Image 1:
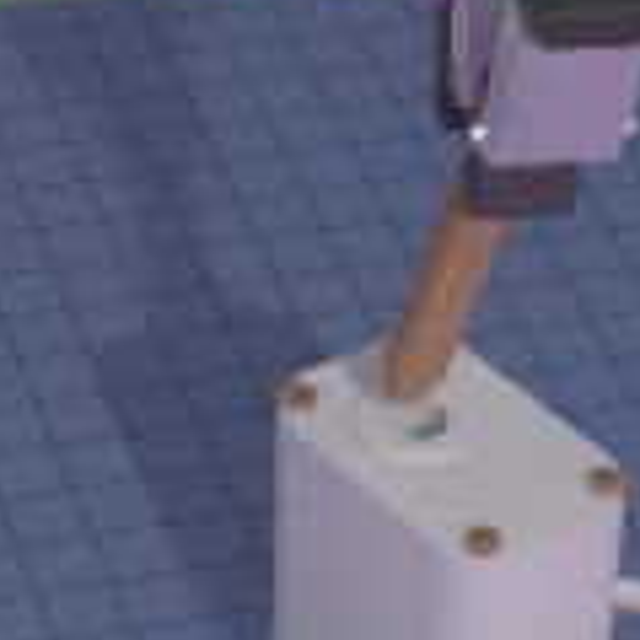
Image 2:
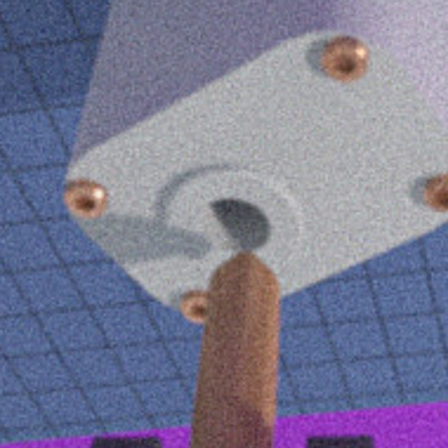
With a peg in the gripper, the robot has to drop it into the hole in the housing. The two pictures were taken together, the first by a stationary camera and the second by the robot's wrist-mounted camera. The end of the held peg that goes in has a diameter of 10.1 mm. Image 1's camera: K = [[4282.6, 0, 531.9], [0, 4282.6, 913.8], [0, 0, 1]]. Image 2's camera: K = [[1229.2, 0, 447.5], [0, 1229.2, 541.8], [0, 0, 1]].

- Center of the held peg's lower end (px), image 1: [402, 395]
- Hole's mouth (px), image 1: [415, 417]
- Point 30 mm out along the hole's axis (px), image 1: [424, 260]
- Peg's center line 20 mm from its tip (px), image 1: [441, 299]
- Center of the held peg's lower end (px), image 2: [246, 268]
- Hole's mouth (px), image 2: [235, 226]
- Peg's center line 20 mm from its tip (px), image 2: [240, 342]
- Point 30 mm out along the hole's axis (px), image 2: [212, 381]
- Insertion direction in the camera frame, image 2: [0.00, -0.83, 0.55]
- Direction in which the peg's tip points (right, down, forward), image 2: [-0.08, -0.66, 0.74]
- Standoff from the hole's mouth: 5.9 mm
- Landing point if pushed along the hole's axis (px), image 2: [249, 240]
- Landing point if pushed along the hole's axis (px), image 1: [400, 425]

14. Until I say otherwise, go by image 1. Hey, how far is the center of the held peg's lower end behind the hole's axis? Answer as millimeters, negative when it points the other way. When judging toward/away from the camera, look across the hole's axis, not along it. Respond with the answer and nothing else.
-2.3

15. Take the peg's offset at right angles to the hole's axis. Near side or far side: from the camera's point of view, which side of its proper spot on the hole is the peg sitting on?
Near side

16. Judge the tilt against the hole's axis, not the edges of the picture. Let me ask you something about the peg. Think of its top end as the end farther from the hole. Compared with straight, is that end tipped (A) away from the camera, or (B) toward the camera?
B

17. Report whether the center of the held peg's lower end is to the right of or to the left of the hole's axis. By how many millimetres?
Left, 2.3 mm

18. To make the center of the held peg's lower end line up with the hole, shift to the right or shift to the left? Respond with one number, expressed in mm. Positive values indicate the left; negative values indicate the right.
-2.3

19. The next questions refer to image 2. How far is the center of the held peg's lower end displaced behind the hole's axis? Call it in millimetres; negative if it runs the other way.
2.2
